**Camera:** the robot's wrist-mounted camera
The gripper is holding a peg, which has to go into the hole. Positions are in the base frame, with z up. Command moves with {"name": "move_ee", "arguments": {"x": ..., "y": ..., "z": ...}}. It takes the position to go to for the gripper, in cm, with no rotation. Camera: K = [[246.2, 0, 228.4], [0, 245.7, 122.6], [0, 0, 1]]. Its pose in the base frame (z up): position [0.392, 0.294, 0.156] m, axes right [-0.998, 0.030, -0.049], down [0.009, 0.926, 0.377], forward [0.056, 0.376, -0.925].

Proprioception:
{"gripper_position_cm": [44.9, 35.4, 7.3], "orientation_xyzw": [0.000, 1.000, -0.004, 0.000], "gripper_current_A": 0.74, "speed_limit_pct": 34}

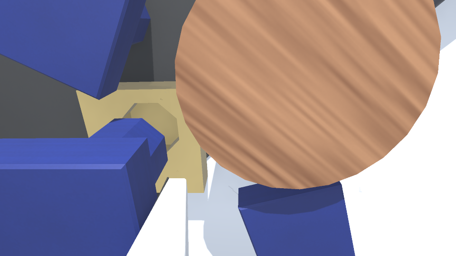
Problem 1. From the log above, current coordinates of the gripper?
[44.9, 35.4, 7.3]
